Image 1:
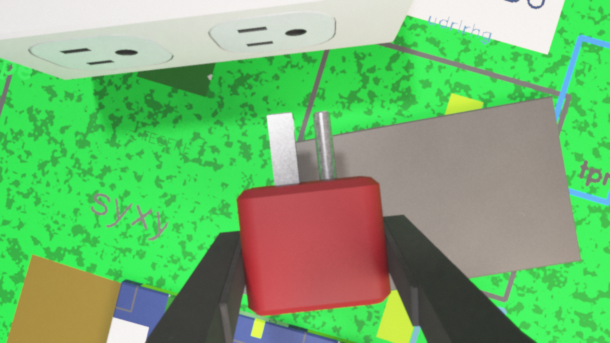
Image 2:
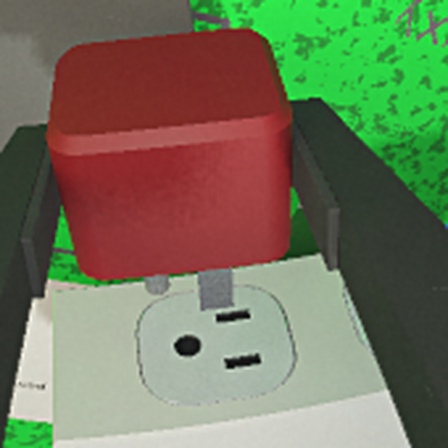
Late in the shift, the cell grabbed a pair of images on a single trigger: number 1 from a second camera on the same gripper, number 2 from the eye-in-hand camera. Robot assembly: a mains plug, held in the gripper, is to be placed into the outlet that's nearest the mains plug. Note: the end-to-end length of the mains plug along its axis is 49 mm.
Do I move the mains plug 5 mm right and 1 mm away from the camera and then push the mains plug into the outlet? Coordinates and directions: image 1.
Not yet. That move goes the wrong way. Turn the mains plug 3 degrees counterclockwise, as seen from its tail end. Shift the mains plug 5 mm left and 1 mm away from the camera. Then push it straight in.
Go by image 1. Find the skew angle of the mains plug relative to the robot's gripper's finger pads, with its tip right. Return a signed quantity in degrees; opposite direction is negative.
-1
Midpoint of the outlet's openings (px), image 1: (274, 35)
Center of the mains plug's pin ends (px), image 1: (299, 114)
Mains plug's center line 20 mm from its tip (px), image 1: (307, 187)
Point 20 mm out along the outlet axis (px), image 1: (281, 107)
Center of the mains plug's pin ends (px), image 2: (187, 284)
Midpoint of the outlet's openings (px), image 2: (214, 341)
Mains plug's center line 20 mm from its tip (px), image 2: (179, 213)
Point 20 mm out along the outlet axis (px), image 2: (211, 285)
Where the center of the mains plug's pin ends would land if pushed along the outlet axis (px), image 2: (194, 349)
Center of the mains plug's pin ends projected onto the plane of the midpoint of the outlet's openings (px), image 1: (291, 31)
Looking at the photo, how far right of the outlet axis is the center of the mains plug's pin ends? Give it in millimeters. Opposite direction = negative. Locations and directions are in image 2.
-5
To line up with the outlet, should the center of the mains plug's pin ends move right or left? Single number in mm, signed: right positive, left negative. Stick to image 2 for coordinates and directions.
5
